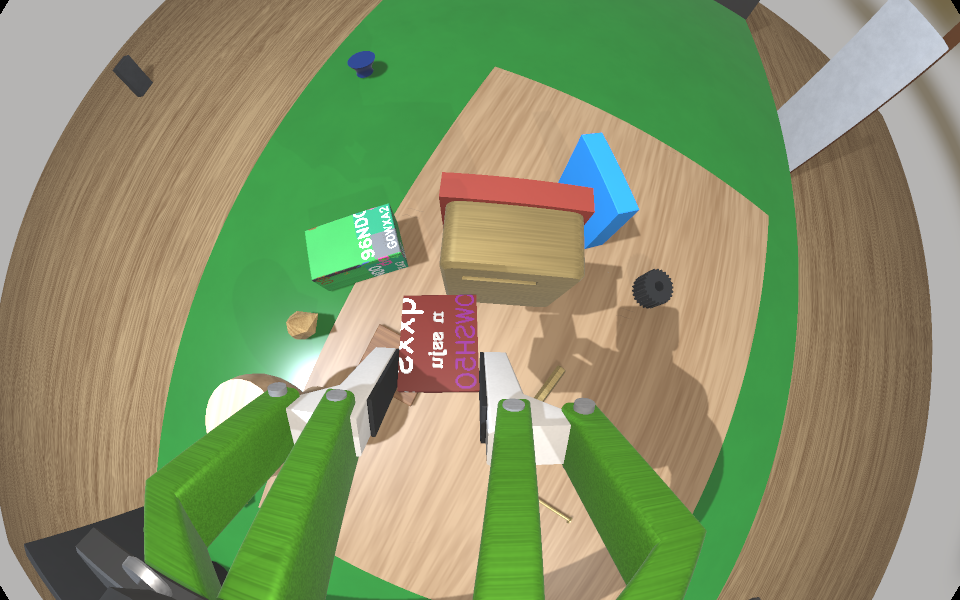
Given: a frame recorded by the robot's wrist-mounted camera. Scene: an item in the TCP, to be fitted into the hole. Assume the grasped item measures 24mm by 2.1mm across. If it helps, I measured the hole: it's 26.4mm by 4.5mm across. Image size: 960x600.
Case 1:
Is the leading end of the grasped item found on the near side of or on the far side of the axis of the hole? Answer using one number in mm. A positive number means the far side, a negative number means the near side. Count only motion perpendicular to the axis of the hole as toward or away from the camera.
-4.6

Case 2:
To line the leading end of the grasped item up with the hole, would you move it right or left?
right

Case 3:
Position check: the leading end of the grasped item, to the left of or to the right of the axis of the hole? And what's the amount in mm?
left, 19.8 mm

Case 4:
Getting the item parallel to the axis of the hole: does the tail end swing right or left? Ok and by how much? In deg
left, 5°

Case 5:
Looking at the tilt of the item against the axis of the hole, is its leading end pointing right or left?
left

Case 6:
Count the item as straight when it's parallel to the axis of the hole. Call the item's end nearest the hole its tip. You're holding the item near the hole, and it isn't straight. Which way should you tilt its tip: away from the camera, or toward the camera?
toward

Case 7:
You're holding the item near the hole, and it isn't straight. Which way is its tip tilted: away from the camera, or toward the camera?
away

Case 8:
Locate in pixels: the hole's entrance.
[499, 280]

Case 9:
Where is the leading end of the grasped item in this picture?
[439, 296]

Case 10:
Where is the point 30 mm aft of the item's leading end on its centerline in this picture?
[438, 385]

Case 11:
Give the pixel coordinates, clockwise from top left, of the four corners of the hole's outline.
[461, 276], [538, 282], [535, 285], [462, 279]

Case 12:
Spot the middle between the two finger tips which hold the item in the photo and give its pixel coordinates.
[439, 365]

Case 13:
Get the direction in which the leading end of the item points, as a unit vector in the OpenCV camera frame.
[-0.03, -0.88, 0.48]

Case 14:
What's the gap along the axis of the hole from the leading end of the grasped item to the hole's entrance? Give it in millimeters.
8.0 mm

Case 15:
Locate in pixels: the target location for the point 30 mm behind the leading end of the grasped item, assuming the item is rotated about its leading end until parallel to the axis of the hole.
[432, 388]

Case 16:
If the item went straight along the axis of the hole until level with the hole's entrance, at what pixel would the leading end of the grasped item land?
[442, 272]

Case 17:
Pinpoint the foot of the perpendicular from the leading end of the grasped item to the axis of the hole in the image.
[498, 303]
